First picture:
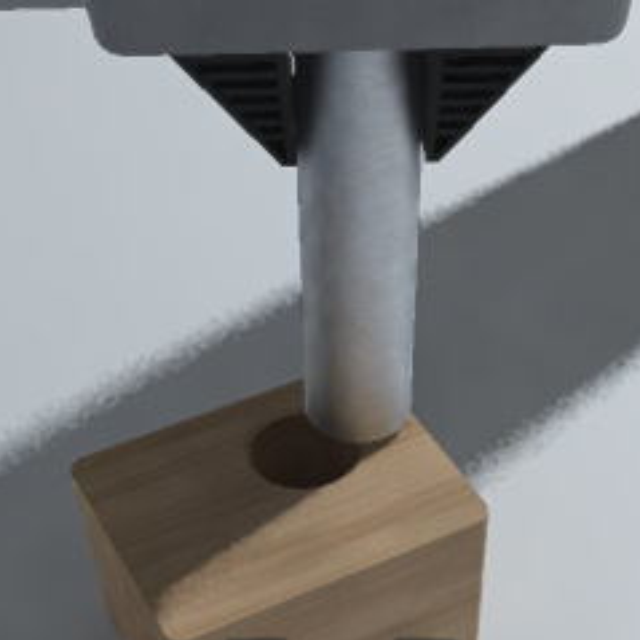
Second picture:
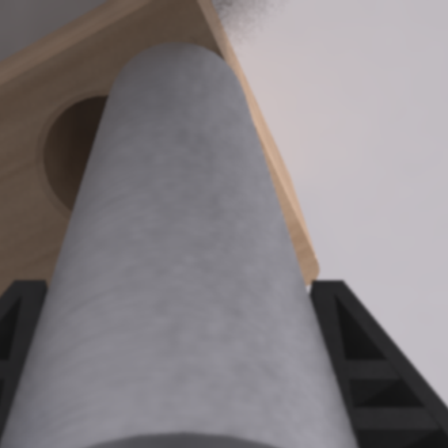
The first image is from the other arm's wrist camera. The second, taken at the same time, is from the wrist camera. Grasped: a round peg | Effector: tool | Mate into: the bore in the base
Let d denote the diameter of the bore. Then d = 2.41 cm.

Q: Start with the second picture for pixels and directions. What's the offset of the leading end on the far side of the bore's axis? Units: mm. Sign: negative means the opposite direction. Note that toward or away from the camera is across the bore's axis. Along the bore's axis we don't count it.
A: -12.0

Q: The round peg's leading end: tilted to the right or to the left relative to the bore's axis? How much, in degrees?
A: 1 deg left

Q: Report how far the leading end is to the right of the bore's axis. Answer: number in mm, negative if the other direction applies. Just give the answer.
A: 9.4

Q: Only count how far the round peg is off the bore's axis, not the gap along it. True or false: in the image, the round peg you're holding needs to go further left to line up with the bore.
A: True
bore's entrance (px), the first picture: [304, 446]
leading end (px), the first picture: [357, 413]
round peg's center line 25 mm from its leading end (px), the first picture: [358, 320]
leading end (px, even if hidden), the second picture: [177, 112]
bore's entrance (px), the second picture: [110, 166]
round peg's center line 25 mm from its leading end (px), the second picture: [177, 162]
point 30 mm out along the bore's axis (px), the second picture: [89, 238]
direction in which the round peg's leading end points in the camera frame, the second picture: [-0.02, -0.53, 0.85]
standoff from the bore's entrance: 0.4 mm
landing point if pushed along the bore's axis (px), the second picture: [177, 111]
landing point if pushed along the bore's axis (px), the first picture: [357, 414]
